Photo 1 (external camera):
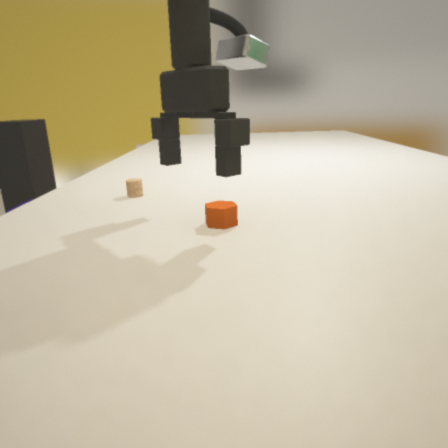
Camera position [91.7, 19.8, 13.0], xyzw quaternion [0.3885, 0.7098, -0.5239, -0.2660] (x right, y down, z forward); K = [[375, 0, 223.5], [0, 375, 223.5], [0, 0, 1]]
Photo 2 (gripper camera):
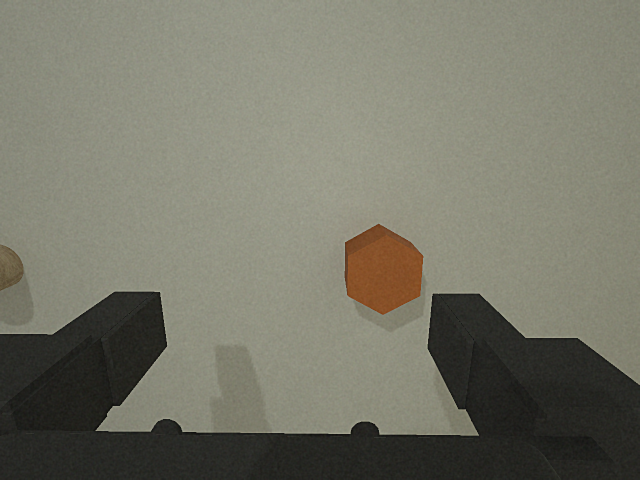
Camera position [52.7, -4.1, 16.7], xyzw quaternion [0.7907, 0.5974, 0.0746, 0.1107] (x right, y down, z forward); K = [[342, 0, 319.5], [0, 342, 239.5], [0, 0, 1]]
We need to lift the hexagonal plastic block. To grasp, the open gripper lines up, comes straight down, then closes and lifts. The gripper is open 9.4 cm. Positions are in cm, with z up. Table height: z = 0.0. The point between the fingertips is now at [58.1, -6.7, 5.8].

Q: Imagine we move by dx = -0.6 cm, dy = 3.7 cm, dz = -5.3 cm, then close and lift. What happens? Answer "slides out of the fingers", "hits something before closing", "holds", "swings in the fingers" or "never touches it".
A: holds
